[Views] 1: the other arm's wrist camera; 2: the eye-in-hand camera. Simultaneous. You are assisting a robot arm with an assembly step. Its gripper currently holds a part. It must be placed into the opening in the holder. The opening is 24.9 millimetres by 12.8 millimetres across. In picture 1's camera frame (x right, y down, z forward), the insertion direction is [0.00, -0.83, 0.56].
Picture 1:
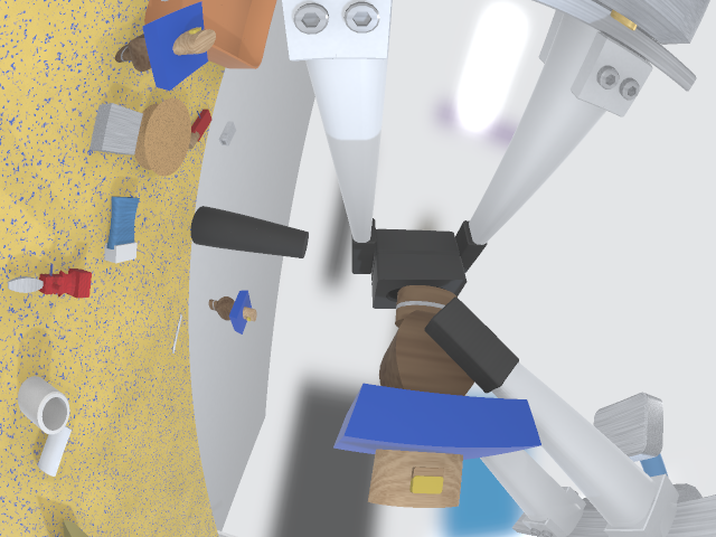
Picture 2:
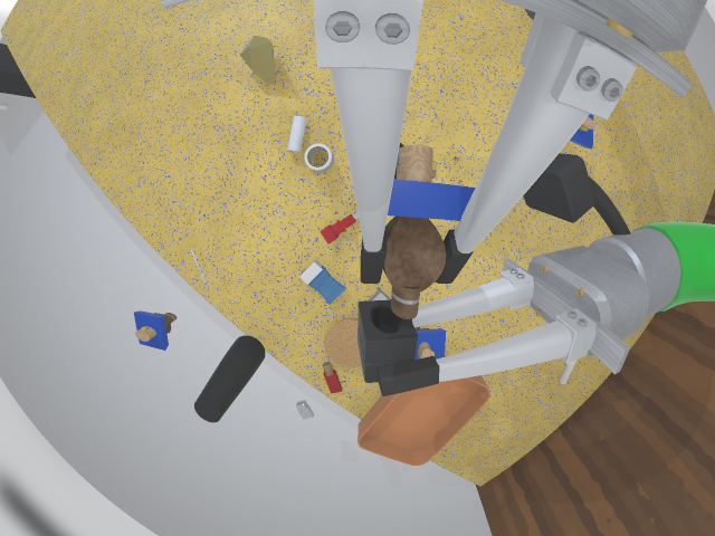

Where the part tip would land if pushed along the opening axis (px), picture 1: [427, 284]
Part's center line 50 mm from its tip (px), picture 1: [422, 432]
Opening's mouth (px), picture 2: [385, 317]
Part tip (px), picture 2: [403, 310]
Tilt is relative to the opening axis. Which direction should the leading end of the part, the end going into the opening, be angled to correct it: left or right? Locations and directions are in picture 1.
left
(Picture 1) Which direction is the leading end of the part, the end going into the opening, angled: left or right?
right
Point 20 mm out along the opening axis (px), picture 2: [387, 279]
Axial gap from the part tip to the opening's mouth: 5 mm
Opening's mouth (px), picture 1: [418, 295]
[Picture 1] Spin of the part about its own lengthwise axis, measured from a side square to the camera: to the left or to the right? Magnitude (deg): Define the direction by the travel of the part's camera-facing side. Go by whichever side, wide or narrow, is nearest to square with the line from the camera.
Right, 18°
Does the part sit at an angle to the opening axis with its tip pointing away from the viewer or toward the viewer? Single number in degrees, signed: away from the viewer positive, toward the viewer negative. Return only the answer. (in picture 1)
6
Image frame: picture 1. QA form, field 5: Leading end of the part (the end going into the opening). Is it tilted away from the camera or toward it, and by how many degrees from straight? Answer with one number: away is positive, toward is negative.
6°
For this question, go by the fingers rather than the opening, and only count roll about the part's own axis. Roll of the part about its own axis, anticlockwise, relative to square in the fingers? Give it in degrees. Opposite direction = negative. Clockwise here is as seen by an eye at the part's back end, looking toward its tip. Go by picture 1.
0
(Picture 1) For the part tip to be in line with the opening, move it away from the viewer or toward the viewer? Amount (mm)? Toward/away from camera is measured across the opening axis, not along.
Away, 7 mm
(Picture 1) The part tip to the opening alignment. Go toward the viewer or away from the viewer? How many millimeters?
Away, 7 mm
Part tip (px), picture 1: [429, 295]
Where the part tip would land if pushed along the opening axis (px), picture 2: [403, 318]
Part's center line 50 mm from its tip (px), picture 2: [412, 201]
